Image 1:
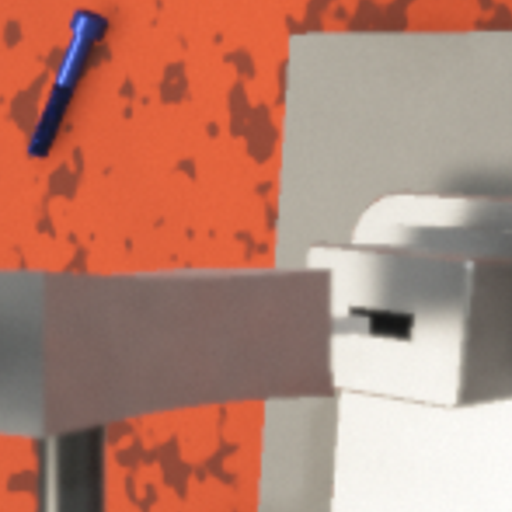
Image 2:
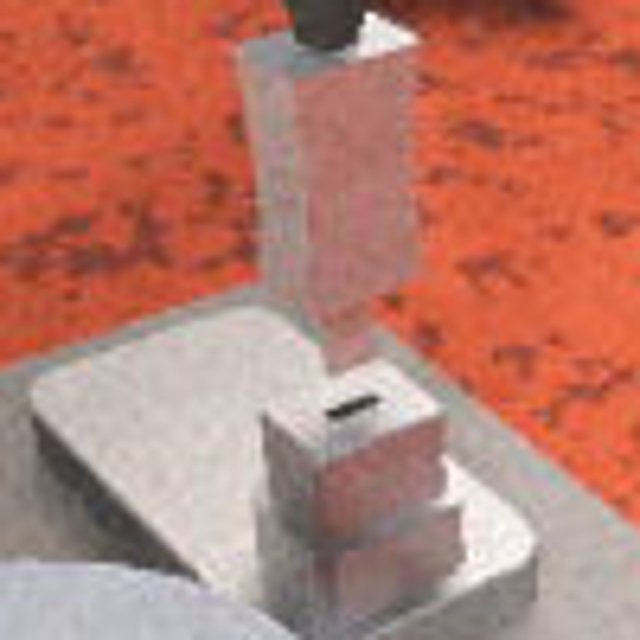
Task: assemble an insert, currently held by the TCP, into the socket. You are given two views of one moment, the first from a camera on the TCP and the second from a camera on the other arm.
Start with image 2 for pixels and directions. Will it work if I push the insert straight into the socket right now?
No. Roll the insert 5.1° clockwise, as seen from its back end. Then push it straight in.
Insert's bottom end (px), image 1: (342, 324)
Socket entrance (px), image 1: (379, 323)
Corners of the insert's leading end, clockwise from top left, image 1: (314, 314), (371, 316), (371, 333), (314, 331)
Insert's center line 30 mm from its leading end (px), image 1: (37, 344)
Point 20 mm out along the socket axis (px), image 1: (213, 334)
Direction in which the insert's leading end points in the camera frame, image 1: [0.53, -0.01, 0.85]
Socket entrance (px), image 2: (352, 406)
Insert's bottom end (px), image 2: (350, 367)
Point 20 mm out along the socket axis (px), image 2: (341, 244)
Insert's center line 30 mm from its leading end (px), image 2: (331, 102)
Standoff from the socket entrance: 0.005 m
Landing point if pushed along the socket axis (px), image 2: (353, 407)
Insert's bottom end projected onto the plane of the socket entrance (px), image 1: (380, 321)
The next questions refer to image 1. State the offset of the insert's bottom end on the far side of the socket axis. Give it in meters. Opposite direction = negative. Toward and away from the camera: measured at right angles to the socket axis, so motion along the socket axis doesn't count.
0.000
